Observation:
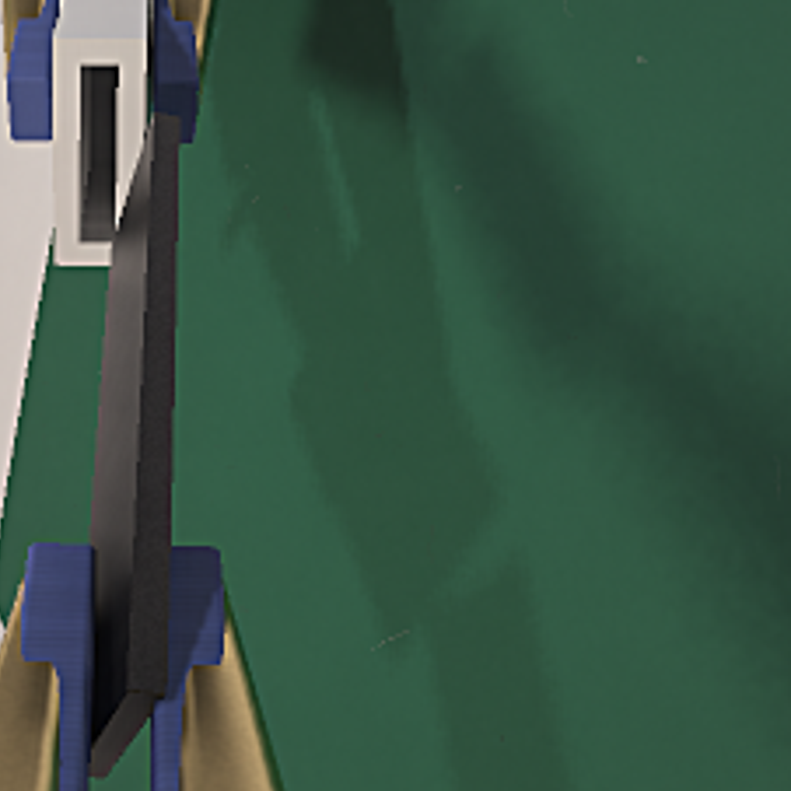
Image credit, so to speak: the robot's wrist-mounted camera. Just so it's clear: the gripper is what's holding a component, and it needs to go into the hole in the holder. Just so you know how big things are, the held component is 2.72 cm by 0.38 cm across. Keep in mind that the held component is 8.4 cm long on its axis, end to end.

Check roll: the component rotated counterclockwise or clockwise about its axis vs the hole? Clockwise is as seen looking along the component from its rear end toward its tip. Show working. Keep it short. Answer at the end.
Across its tip, its midline runs from (131, 181) to (155, 186)
Matched to the hole, that would run from (130, 183) to (156, 184)
So it's rolled about 13° clockwise
=> Clockwise

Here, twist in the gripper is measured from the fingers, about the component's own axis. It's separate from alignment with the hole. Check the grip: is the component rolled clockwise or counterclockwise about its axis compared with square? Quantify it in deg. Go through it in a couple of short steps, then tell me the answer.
Across its tip, its midline runs from (131, 181) to (155, 186)
Square in the fingers, that would run from (130, 183) to (156, 184)
So it's rolled about 12° clockwise
=> 12° clockwise

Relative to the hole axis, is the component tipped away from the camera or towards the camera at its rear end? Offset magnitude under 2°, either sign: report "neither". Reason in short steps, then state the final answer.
If it were straight, the component would be seen about 22° from end-on
It's seen about 41° from end-on
Its rear end leans 41 - 22 = 19° away from the camera, so its tip points towards the camera
=> Away

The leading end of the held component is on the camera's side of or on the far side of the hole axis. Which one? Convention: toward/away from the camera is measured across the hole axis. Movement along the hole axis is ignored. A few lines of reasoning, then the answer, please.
Tip at (143, 183), hole at (98, 156)
Gap along the axis ≈ 4.5 mm
Pushed straight in, it lands at (143, 172)
Its miss has a component of 14.0 px away from the camera
Scale that way ≈ 6.12 px/mm
Offset = 14.0 / 6.12 = 2.3 mm
=> Far side

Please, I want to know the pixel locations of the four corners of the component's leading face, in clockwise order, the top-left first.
(153, 110), (179, 116), (134, 249), (111, 244)

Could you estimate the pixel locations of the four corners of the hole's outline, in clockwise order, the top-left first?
(79, 64), (118, 65), (115, 243), (79, 242)

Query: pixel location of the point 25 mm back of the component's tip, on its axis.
(137, 306)

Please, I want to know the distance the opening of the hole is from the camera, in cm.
16.4 cm

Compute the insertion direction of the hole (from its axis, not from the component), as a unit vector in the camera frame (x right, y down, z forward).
[0.00, -0.60, 0.80]

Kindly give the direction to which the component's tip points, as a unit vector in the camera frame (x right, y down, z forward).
[0.04, -0.83, 0.56]

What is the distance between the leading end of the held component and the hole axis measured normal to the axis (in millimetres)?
7.3
